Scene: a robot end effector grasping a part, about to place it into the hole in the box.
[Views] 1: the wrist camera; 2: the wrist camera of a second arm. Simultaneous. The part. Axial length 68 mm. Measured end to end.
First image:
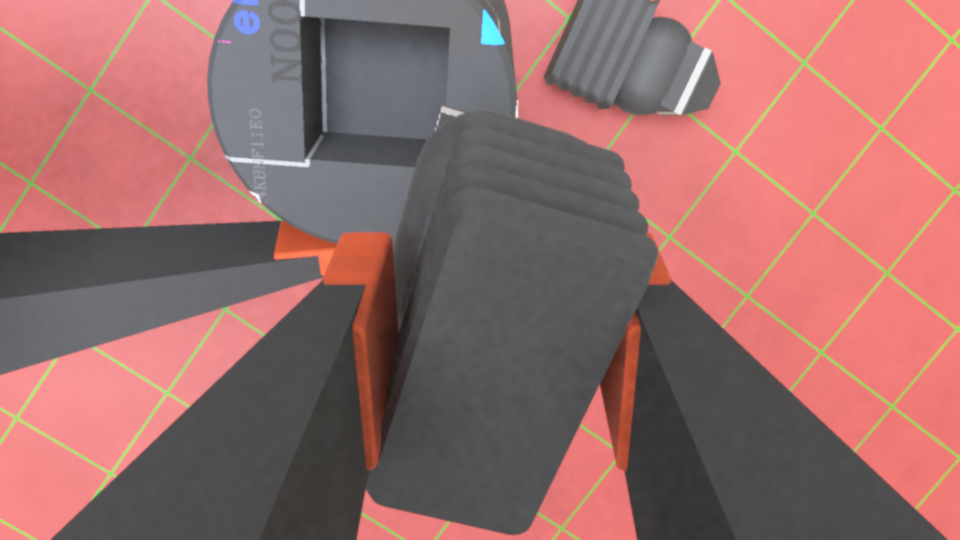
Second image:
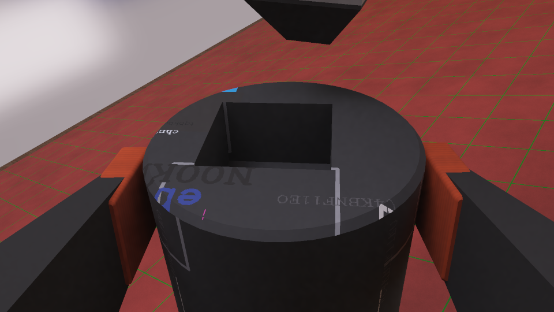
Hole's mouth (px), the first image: (374, 96)
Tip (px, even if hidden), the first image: (495, 173)
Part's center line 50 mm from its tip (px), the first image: (496, 312)
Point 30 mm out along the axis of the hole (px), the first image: (350, 142)
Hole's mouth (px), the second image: (269, 131)
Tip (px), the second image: (313, 35)
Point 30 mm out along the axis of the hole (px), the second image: (262, 4)
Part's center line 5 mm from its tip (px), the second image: (314, 16)
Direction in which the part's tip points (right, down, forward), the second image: [0.00, 0.83, 0.56]
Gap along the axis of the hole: 15 mm
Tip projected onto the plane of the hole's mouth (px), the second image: (313, 85)
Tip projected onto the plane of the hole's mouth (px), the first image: (495, 148)
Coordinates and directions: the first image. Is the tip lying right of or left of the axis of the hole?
Right
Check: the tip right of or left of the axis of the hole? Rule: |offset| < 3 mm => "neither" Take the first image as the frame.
Right
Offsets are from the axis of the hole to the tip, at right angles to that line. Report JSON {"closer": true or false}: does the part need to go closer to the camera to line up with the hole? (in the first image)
{"closer": true}
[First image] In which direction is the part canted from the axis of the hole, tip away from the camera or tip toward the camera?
Toward
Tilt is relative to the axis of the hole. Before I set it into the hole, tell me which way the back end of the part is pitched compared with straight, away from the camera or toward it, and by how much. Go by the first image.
Away from the camera by 2°
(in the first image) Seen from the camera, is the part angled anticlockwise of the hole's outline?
No
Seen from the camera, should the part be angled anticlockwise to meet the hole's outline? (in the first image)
Yes
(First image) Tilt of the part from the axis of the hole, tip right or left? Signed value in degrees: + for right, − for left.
-1
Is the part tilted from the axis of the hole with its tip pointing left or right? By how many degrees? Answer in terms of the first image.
Left, 1°
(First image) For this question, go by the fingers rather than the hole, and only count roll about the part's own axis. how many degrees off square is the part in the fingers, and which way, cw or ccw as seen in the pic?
18° cw
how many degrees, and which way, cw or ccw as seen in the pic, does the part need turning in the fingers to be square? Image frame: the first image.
18° ccw
